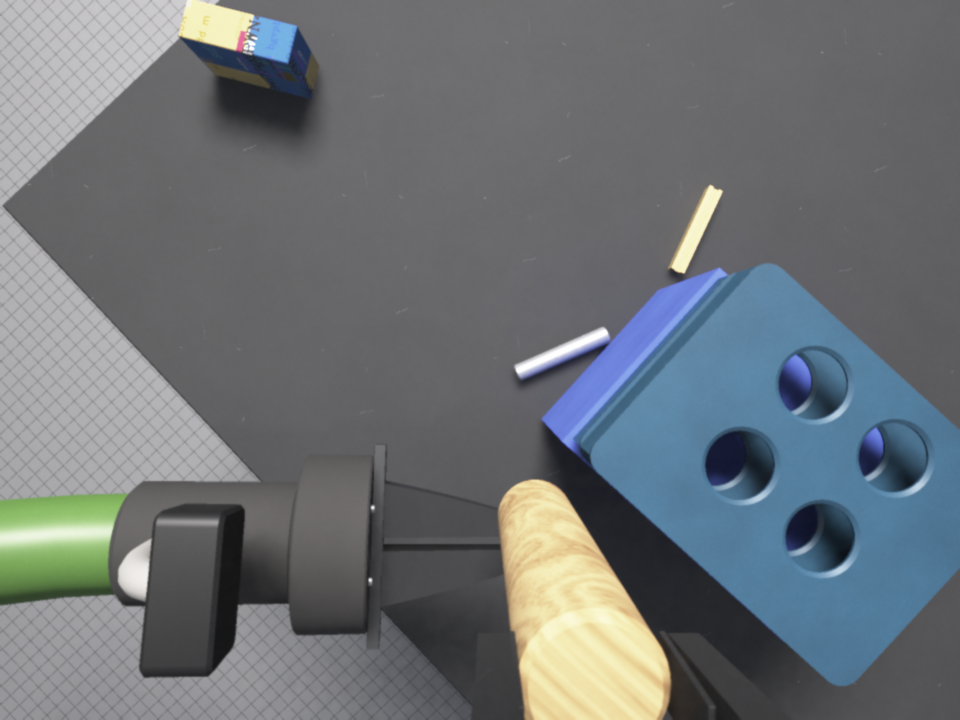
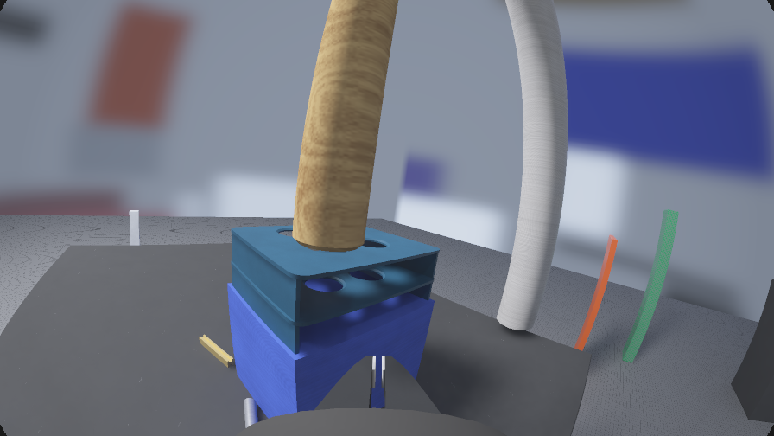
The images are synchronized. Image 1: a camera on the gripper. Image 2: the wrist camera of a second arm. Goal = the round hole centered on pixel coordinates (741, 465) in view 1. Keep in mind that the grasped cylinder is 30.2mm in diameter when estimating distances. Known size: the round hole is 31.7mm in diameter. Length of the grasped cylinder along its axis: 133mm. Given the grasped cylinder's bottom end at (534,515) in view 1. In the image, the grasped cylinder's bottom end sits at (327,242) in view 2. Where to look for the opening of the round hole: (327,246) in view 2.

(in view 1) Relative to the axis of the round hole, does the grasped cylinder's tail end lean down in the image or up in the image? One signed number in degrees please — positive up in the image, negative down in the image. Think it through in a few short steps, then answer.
Leading end at (534,515)
50 mm back along its center line: (548,554)
If it were straight, that would be at (547,555)
The difference has a component of 1.3 px up in the image
At about 3.05 px/mm, that's 1.3 / 3.05 = 0.4 mm
Its tail end leans asin(0.4 / 50) = 0° that way
Answer: 0

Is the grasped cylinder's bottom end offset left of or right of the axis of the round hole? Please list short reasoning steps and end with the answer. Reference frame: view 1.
Leading end at (534,515), round hole at (741,465)
Gap along the axis ≈ 27.5 mm
Pushed straight in, it lands at (529,500)
Its miss has a component of 211.8 px left
Scale that way ≈ 2.21 px/mm
Offset = 211.8 / 2.21 = 95.8 mm
Answer: Left

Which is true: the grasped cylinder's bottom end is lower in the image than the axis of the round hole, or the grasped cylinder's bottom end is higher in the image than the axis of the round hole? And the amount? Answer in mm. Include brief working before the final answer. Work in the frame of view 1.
Leading end at (534,515), round hole at (741,465)
Gap along the axis ≈ 27.5 mm
Pushed straight in, it lands at (529,500)
Its miss has a component of 34.2 px down in the image
Scale that way ≈ 2.21 px/mm
Offset = 34.2 / 2.21 = 15.5 mm
Answer: Lower, 15.5 mm

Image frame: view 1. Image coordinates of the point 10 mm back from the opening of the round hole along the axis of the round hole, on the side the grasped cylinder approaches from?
(750,470)

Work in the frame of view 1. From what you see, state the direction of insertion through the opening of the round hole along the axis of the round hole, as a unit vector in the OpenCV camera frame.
[0.00, -0.01, 1.00]

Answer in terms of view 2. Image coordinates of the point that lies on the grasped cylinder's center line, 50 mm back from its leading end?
(342,122)

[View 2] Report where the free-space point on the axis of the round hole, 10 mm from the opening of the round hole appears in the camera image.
(328,234)

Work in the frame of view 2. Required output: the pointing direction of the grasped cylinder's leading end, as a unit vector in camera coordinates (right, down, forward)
[-0.13, 0.98, 0.13]

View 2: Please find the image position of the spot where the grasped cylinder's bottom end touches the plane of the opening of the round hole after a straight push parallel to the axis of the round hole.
(322,302)

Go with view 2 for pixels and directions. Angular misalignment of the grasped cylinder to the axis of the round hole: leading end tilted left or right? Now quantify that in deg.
0°
